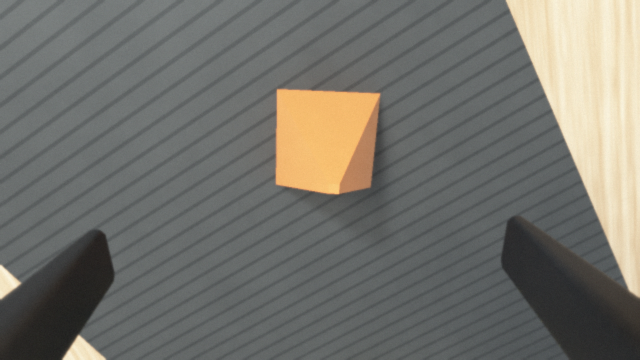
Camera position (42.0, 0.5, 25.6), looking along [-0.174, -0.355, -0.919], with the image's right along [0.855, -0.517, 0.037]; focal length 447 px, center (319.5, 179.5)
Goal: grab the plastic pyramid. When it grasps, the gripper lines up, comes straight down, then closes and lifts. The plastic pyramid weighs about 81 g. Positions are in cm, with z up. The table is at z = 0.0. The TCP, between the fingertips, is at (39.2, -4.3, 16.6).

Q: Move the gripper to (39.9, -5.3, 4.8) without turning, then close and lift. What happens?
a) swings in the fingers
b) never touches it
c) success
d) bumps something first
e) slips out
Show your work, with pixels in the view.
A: Open fingertips: (231, 127) and (422, 122)
Their height above the table: 4.8 cm
Way in: clear.
Between the pads: nothing. They close 0.5 cm to the side of it.
Answer: b

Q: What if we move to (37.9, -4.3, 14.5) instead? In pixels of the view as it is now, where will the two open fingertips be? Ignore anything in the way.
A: (104, 233) and (431, 222)

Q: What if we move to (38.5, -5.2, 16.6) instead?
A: (112, 291) and (491, 278)
